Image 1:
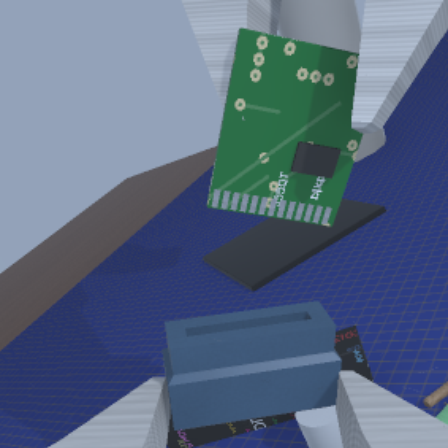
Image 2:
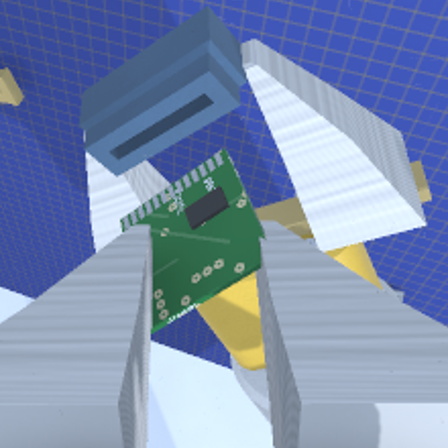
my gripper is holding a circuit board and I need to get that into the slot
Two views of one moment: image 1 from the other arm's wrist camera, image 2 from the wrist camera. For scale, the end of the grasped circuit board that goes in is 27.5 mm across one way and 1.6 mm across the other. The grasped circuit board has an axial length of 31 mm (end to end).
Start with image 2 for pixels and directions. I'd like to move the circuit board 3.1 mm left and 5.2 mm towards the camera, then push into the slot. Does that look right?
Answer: Not yet. That move goes the wrong way. Tilt the circuit board's back end 13 degrees left and 7 degrees away from the camera, pivoting on its leading end. Roll it 4 degrees counterclockwise, as seen from its back end. Move the circuit board 3.1 mm left and 5.2 mm away from the camera. Then slide it straight in.
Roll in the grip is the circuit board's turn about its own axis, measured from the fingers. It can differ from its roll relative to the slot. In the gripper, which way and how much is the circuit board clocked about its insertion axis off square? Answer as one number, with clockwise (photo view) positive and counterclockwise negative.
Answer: -31°
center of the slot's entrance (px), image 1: [248, 323]
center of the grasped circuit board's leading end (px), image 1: [270, 216]
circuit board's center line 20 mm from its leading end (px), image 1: [297, 113]
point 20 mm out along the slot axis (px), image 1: [246, 241]
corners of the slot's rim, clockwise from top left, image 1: [184, 328], [306, 311], [311, 319], [186, 336]
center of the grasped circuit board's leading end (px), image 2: [172, 186]
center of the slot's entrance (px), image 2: [159, 128]
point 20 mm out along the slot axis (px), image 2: [157, 189]
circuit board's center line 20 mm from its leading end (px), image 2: [194, 252]
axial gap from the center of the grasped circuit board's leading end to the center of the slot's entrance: 24.0 mm
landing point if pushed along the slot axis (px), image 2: [172, 111]
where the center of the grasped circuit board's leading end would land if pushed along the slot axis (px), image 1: [269, 316]
